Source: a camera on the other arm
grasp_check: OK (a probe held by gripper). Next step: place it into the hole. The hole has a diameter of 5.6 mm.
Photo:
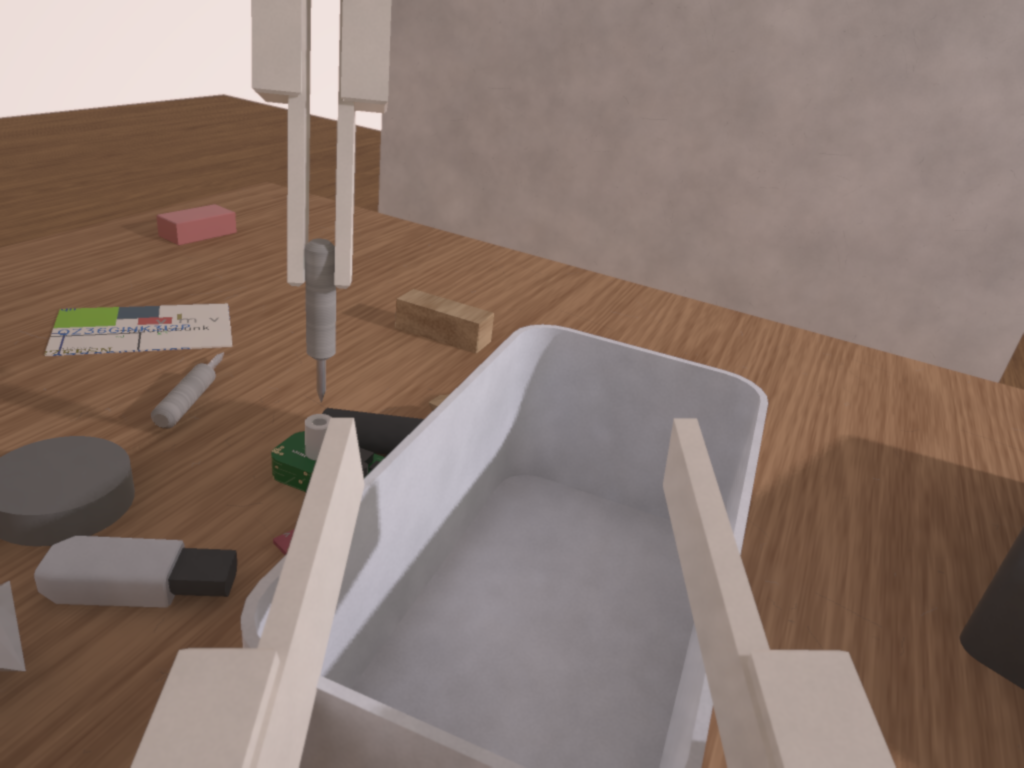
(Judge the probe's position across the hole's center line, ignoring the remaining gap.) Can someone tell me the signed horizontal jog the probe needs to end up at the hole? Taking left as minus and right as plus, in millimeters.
-0.7 mm
